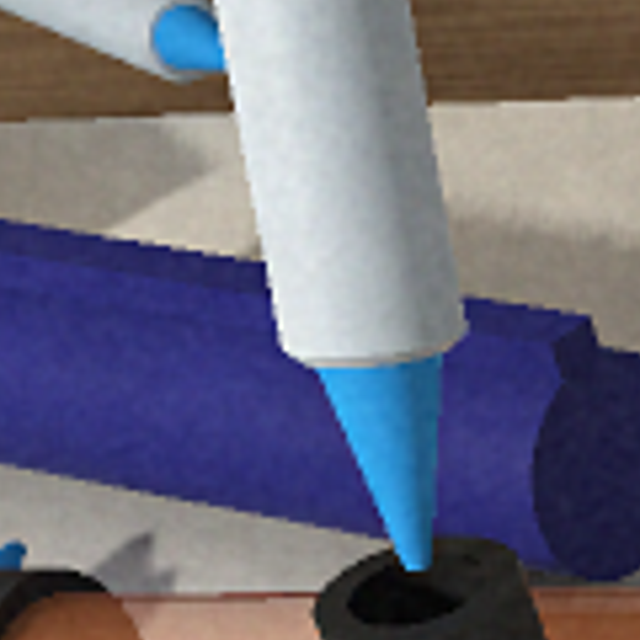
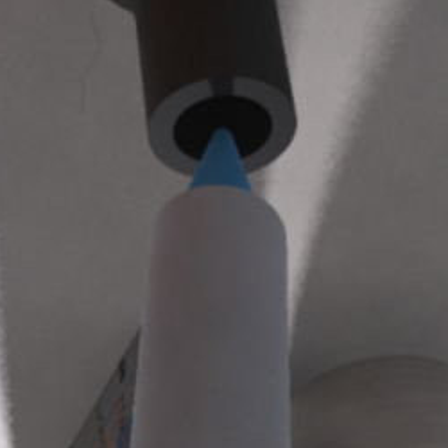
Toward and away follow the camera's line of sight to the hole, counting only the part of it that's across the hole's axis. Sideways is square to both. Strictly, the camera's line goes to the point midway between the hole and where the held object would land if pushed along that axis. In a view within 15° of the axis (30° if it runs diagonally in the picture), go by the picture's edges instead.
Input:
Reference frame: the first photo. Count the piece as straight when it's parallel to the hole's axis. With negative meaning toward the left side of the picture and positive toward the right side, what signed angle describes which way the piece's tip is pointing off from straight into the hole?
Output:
-9°
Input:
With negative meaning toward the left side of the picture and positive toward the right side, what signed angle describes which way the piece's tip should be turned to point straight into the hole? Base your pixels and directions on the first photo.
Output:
+9°
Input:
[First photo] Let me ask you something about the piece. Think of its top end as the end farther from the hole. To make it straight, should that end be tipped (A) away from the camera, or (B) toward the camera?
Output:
B
